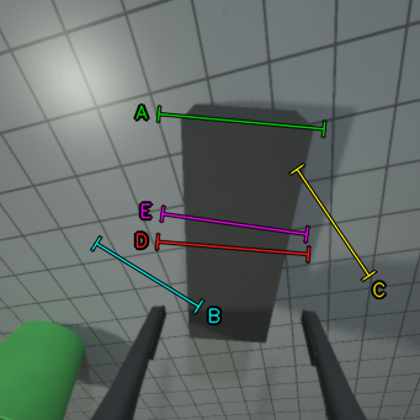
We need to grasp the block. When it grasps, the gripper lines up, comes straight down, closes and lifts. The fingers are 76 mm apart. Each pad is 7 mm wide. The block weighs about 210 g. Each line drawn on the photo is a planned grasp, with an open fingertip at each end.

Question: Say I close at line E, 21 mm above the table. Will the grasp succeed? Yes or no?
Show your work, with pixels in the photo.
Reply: Open fingertips: (162, 213) and (306, 234)
Way in: clear.
The fingers overlap it by 21 mm from their tips.
Width at the pads: 47 mm
Once gripped, the pads press on it about 5° from head-on.
Weight: about 210 g
Center of mass: (235, 239), 9 mm horizontally from the middle of where it's gripped
The pads can hold that.
Answer: Yes
